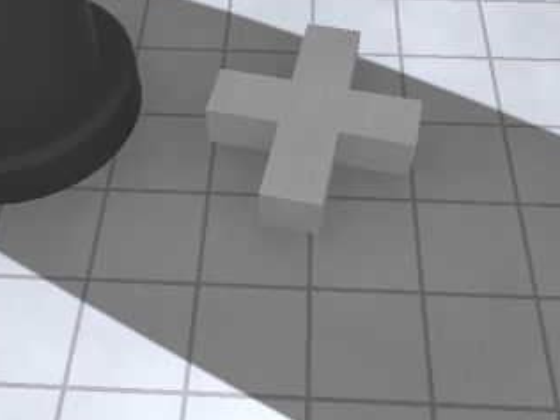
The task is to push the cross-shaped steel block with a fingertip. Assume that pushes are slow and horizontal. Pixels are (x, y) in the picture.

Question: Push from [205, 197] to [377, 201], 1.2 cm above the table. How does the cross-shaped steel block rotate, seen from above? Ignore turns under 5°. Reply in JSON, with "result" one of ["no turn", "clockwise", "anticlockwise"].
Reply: {"result": "anticlockwise"}
